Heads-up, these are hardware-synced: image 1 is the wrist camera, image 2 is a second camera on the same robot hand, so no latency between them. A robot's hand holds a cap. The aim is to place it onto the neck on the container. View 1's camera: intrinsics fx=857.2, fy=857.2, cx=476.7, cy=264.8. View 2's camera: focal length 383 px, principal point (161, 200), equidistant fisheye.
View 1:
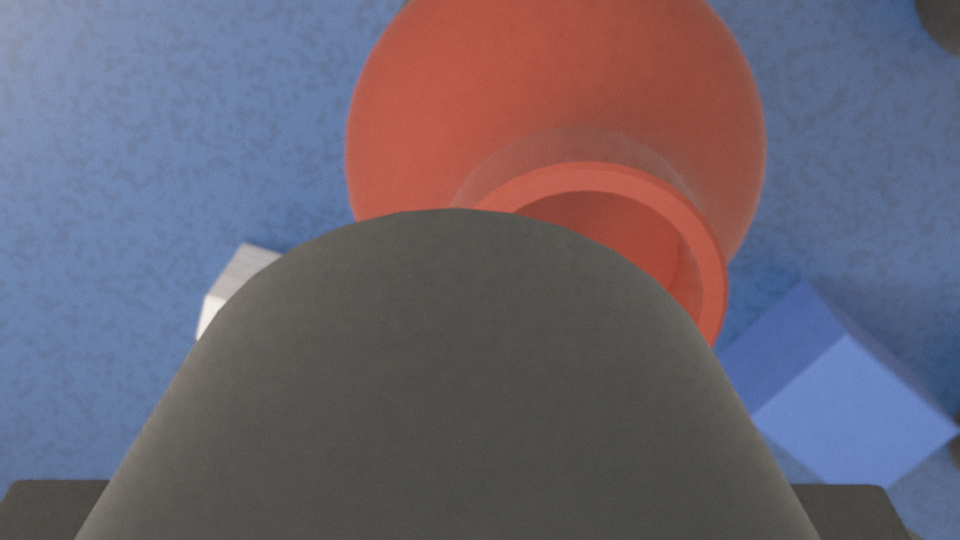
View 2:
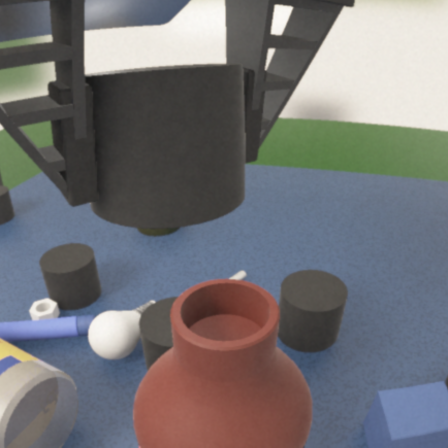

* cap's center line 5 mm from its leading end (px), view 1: (452, 522)
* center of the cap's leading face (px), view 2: (167, 195)
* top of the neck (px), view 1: (581, 304)
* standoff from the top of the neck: 38 mm
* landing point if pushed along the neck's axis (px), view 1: (468, 249)
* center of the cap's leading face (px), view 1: (453, 472)
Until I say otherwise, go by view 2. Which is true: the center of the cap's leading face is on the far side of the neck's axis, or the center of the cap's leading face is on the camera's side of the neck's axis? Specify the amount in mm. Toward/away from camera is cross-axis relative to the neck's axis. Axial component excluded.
2 mm to the camera's side
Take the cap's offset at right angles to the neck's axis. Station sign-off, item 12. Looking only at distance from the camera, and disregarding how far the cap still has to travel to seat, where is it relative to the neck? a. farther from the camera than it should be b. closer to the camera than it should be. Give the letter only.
b
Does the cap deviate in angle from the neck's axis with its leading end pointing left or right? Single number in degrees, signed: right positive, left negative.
-0.7
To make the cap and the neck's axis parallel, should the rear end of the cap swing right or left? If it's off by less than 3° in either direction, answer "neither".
neither
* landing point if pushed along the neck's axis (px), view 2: (178, 315)
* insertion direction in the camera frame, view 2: [0.09, 0.91, 0.40]
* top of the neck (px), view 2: (225, 309)
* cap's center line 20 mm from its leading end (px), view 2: (161, 113)
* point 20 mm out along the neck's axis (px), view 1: (602, 407)
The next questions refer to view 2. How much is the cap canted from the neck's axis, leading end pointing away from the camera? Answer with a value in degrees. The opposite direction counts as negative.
-2.7
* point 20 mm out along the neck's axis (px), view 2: (225, 251)
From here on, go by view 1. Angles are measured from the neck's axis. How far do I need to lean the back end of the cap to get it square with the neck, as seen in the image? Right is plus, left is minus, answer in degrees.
-2.3°
